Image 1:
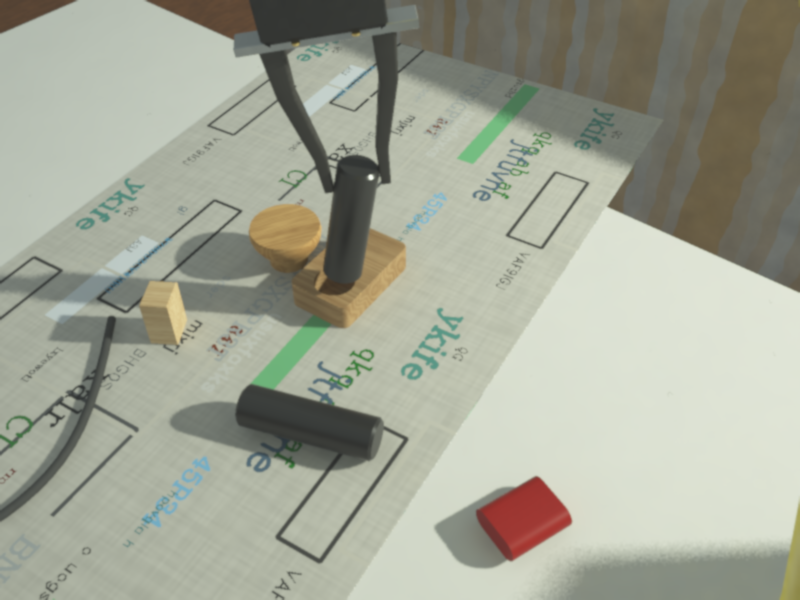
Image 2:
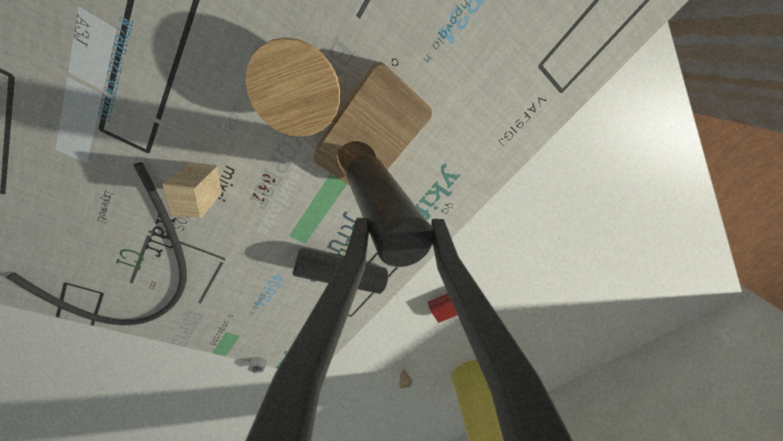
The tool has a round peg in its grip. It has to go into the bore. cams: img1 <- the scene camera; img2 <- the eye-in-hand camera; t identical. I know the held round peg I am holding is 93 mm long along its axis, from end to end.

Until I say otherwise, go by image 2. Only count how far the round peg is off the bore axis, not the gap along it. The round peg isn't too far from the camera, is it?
Yes, it is.
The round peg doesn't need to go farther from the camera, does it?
No, it doesn't.
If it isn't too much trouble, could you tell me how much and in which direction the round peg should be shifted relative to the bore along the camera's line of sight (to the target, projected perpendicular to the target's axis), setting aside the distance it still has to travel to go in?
5 mm toward the camera
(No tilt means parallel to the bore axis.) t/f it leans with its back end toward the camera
true
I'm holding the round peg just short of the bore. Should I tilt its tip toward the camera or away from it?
Toward the camera.
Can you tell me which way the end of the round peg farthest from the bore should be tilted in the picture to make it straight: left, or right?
Left
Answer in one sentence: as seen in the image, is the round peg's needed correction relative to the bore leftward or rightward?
Its needed correction is leftward.
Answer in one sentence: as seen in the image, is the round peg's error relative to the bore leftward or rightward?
Its error is rightward.
